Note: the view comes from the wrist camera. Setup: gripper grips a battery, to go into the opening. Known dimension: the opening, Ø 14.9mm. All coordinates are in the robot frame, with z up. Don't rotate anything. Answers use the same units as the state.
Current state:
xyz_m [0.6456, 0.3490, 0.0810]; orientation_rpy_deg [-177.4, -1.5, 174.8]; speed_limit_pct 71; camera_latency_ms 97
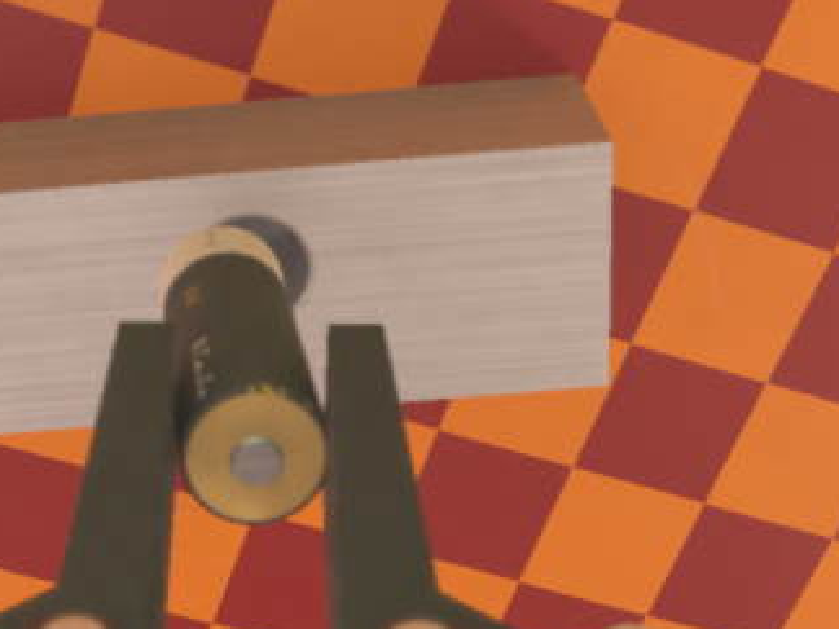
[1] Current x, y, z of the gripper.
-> [0.6456, 0.3490, 0.0810]
